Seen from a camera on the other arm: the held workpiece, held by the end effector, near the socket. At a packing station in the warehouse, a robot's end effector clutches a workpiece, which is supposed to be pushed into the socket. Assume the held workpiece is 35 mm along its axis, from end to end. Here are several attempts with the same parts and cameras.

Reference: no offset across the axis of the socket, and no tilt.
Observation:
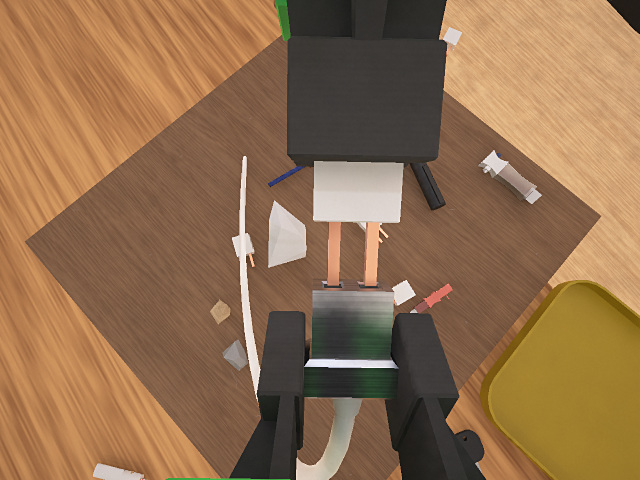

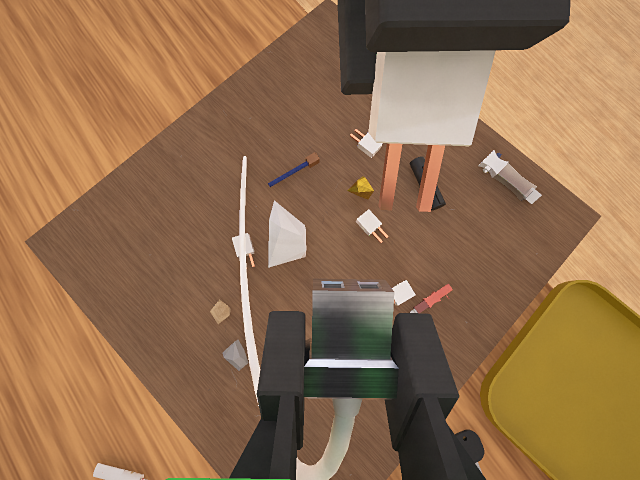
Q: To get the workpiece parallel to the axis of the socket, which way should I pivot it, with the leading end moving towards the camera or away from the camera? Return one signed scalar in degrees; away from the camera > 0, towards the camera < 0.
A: -18

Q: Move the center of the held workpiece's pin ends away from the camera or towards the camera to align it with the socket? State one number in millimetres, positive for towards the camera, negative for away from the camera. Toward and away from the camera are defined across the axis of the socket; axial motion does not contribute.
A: 2.3

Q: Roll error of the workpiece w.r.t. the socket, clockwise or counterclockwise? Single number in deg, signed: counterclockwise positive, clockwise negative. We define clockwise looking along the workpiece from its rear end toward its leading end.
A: 0

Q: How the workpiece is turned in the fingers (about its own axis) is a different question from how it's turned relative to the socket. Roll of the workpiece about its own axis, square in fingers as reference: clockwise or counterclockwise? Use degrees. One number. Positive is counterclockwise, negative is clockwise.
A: -6

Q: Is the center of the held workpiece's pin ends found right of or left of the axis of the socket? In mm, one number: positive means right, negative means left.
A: 10.2
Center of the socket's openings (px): (351, 284)

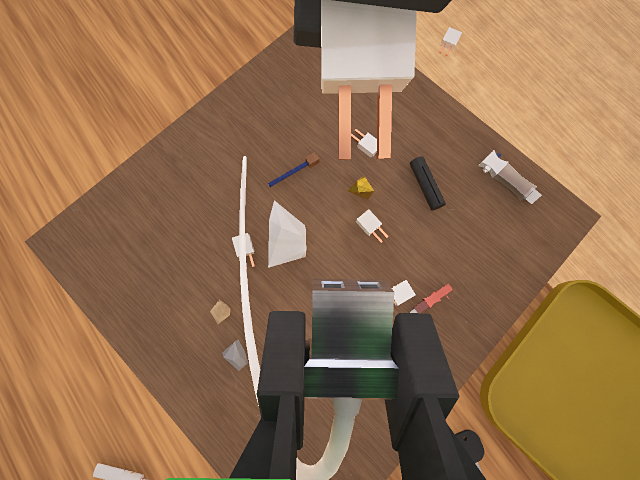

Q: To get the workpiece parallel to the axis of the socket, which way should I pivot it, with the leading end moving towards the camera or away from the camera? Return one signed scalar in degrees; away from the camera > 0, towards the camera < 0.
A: -1

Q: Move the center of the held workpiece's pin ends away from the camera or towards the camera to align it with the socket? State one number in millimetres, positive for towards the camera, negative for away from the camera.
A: 1.0

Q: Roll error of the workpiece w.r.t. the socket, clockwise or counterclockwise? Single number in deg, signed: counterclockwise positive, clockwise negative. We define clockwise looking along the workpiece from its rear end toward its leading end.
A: -1

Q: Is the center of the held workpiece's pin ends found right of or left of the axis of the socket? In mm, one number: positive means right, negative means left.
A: 1.6
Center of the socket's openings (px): (351, 284)

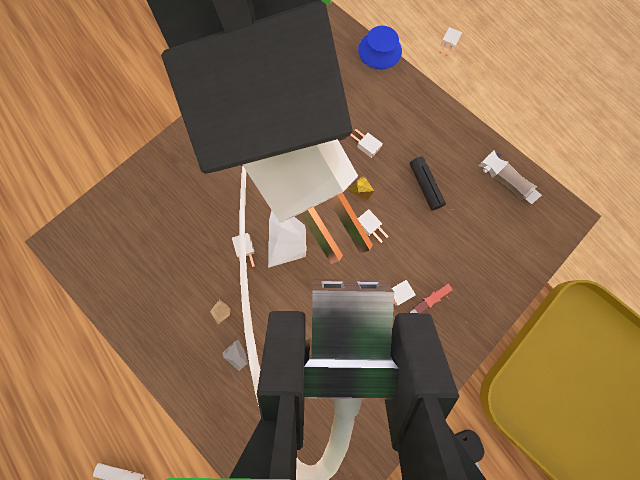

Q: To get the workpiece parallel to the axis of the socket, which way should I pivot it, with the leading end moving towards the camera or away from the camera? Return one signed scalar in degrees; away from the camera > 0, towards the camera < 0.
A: -10

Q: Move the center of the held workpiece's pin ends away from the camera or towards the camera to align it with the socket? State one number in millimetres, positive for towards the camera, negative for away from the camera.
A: 2.2

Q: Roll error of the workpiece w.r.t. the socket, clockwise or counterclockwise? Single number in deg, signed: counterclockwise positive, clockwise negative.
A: -31

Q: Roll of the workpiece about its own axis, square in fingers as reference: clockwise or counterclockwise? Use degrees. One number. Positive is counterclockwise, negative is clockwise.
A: -25

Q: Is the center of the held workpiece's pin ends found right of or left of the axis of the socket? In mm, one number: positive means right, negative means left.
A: -0.2
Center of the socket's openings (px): (351, 284)

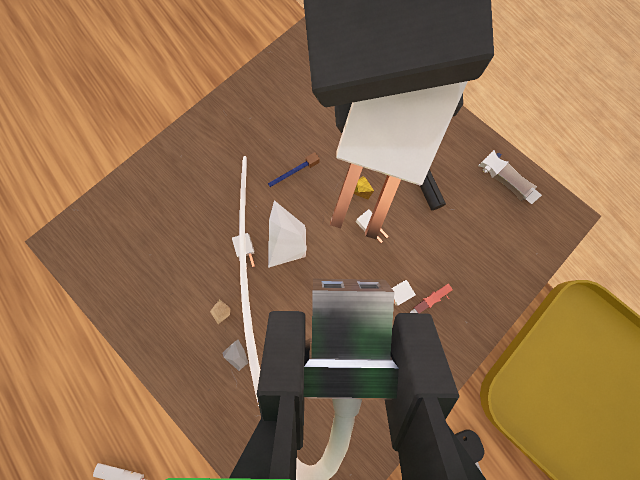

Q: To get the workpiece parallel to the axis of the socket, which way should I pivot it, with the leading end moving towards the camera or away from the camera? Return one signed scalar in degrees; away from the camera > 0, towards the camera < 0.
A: -12

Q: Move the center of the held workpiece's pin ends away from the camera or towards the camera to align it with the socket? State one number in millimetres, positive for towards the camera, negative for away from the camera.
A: 1.9

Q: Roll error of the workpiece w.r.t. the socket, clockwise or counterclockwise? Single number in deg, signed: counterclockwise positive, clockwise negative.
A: -1

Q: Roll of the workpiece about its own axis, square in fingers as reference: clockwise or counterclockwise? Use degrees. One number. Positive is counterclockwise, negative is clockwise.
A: 16

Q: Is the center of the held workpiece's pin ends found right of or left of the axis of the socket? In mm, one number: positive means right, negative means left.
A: -0.1
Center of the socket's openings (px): (351, 284)

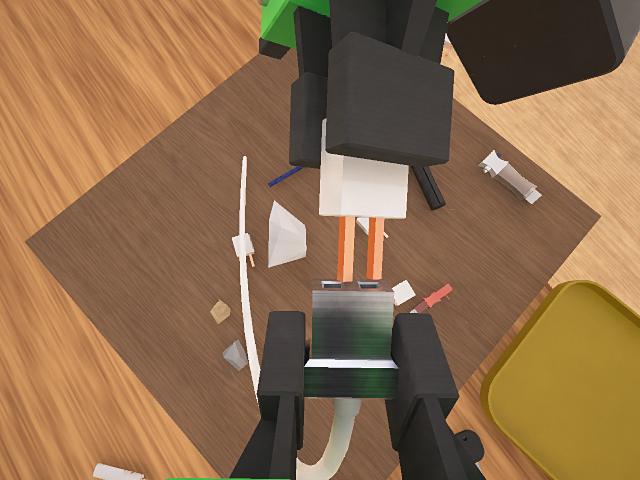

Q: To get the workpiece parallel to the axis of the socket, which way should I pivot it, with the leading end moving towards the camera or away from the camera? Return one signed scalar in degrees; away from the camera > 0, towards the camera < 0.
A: 6

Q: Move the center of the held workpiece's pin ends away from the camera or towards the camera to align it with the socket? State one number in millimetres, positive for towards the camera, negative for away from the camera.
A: 2.5

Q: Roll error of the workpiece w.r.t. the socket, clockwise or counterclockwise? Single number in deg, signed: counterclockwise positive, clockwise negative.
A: 28

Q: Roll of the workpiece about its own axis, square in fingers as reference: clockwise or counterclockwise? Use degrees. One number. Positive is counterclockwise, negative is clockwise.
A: 0

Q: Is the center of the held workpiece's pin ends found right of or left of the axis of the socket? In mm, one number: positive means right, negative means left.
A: 1.8
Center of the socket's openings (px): (351, 284)

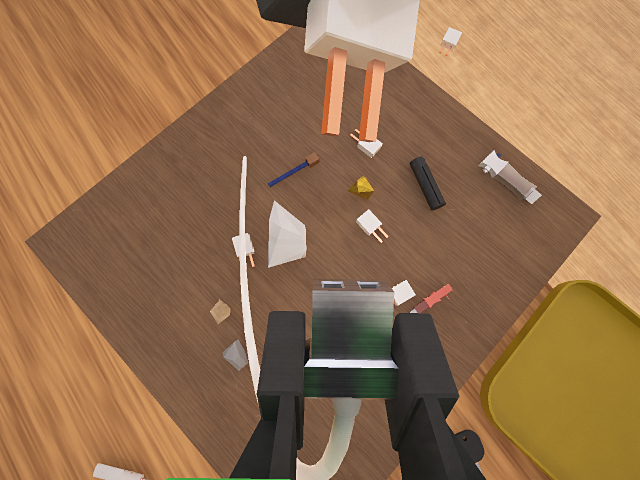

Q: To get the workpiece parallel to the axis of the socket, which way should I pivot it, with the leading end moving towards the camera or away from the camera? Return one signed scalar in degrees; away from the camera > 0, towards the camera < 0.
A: 1

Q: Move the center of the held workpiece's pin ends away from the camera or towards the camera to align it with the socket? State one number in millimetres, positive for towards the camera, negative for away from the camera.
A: -5.2

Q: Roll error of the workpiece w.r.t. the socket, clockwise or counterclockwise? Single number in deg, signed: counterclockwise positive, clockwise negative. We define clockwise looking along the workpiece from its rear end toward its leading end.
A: 24

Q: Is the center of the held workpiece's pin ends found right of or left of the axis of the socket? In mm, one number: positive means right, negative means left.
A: -1.5
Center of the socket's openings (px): (351, 284)
